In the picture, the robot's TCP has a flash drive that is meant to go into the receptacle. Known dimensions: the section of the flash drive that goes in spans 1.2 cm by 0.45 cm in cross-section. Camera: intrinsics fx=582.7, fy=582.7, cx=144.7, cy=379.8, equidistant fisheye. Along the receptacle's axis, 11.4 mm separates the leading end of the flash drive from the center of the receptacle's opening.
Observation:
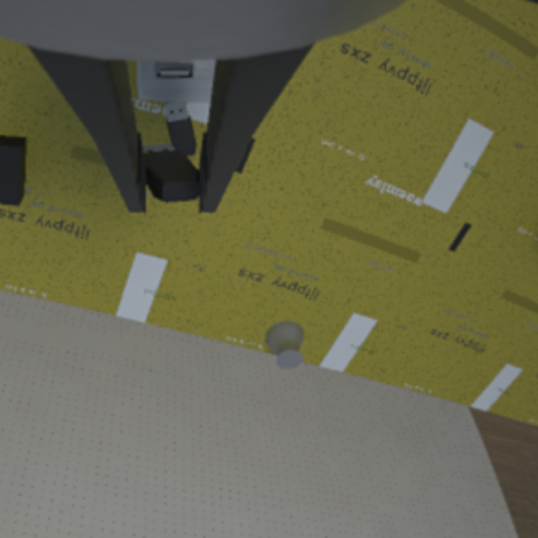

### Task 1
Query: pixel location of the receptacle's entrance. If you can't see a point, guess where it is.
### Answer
(174, 70)
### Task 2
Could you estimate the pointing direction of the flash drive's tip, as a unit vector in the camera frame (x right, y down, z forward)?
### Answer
[-0.20, -0.66, 0.72]
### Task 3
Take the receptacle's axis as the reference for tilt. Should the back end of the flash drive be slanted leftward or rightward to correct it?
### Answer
It should be slanted leftward.
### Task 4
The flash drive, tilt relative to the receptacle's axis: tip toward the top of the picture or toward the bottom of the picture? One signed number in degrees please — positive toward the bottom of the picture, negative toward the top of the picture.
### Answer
-7.1
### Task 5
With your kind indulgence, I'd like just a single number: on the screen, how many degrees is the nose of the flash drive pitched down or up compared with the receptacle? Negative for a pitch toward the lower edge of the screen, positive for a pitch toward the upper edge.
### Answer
+7.1°
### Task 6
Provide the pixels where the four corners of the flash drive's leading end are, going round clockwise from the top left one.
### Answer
(136, 146), (171, 143), (171, 155), (137, 158)
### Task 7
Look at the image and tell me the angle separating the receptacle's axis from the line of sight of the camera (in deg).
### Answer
4.8 degrees
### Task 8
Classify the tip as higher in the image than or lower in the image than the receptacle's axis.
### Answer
Lower
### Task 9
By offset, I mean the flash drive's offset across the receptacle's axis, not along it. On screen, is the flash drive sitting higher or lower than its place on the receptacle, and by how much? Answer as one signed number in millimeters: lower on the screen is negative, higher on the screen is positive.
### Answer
-27 mm
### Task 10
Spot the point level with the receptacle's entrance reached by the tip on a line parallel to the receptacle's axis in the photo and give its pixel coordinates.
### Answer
(154, 144)
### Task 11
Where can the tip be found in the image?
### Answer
(154, 150)
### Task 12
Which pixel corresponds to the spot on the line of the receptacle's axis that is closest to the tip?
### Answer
(175, 73)
